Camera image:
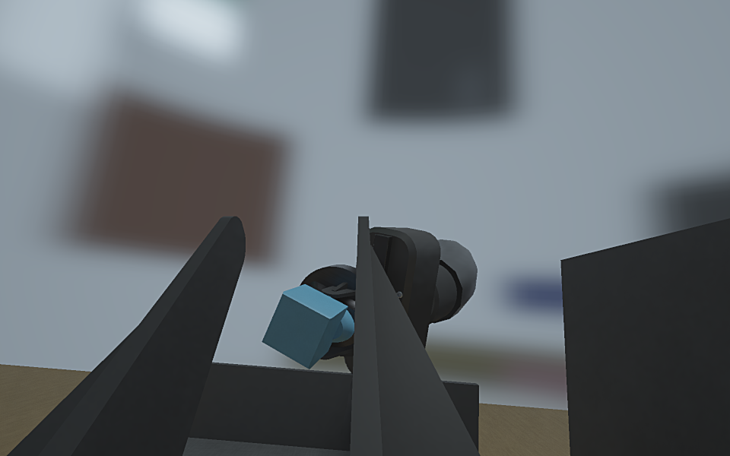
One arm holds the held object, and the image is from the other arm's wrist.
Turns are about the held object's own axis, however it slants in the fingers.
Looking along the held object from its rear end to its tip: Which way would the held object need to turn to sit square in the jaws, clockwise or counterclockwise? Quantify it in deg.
15° clockwise
